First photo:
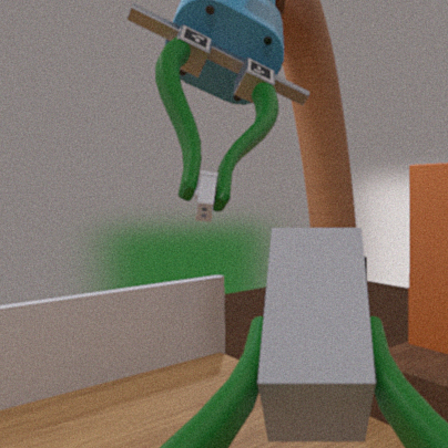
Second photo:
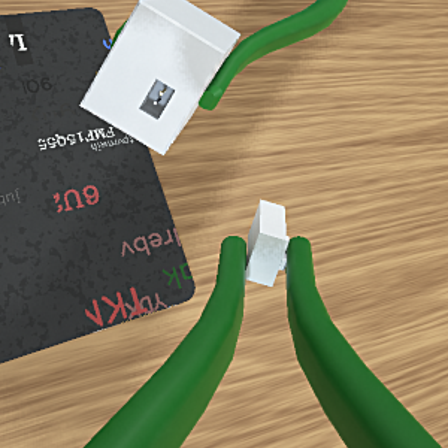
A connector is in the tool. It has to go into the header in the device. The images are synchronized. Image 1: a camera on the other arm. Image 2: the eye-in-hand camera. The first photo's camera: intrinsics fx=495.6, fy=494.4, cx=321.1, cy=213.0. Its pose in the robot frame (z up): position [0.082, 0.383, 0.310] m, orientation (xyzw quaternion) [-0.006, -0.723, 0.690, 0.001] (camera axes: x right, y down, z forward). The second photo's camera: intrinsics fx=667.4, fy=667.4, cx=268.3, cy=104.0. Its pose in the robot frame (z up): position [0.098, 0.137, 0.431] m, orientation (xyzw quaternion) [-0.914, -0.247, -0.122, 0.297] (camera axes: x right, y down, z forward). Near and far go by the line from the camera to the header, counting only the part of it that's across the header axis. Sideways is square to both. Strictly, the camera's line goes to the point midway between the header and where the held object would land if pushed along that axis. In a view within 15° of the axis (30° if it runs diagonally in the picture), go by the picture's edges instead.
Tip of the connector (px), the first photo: [204, 212]
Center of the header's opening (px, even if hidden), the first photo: [304, 270]
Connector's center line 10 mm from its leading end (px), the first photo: [206, 194]
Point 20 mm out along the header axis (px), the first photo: [305, 224]
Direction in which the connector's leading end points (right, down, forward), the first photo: [0.08, 0.66, -0.74]
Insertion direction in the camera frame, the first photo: [0.01, 0.70, -0.72]
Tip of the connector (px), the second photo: [266, 220]
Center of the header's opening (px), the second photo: [157, 99]
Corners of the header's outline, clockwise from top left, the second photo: [156, 78], [175, 90], [157, 120], [138, 108]
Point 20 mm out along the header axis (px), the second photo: [139, 116]
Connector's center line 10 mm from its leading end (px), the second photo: [266, 242]
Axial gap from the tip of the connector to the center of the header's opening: 0.0285 m
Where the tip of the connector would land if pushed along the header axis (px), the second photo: [271, 180]
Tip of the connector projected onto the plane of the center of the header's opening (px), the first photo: [189, 275]
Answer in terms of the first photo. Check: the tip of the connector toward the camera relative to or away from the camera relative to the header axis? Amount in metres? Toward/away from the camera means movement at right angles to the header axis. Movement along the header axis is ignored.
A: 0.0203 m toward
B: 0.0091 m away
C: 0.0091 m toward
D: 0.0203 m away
B
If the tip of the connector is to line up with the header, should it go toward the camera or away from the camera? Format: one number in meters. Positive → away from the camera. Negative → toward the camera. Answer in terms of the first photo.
-0.0091
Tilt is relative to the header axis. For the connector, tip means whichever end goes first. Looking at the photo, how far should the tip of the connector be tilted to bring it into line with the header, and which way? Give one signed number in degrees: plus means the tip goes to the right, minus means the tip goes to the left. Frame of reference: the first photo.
-4°
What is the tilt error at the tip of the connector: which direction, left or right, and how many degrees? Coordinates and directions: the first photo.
Right, 4°
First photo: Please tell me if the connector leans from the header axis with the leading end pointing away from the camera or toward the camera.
Toward
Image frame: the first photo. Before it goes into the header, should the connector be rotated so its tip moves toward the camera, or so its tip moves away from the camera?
It should be rotated so its tip moves away from the camera.
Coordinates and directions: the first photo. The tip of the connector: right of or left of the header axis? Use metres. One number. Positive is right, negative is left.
-0.0350
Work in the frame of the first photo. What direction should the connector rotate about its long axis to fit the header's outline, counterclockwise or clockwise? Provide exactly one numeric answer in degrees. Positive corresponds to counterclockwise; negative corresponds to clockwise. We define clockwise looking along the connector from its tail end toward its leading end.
-13
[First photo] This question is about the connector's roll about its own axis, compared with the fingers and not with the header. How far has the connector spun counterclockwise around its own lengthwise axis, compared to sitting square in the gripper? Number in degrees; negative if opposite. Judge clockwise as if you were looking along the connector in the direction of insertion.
-18
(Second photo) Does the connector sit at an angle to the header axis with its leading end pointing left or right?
Left
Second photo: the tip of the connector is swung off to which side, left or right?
left
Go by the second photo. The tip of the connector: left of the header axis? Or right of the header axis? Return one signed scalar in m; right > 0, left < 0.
0.0356
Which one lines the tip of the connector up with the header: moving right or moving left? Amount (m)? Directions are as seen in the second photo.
0.0356 m left
